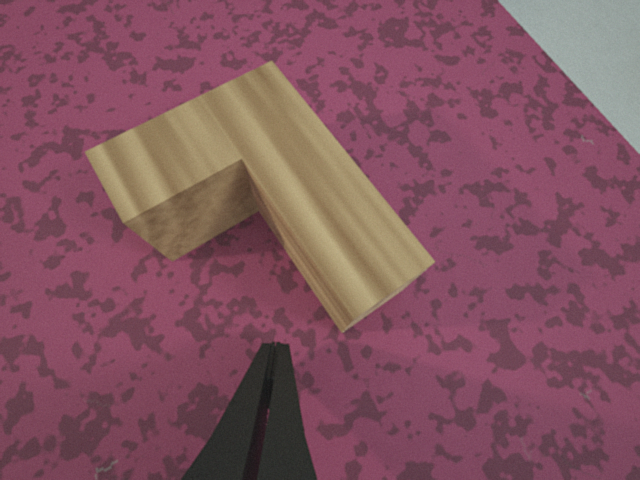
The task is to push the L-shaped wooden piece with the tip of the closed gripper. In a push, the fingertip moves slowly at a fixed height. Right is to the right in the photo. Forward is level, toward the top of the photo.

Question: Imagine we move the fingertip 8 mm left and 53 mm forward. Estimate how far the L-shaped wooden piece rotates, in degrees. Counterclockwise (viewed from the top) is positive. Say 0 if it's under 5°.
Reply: 0

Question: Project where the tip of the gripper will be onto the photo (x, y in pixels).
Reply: [258, 194]

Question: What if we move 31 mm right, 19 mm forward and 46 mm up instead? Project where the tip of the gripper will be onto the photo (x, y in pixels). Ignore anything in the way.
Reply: [419, 245]
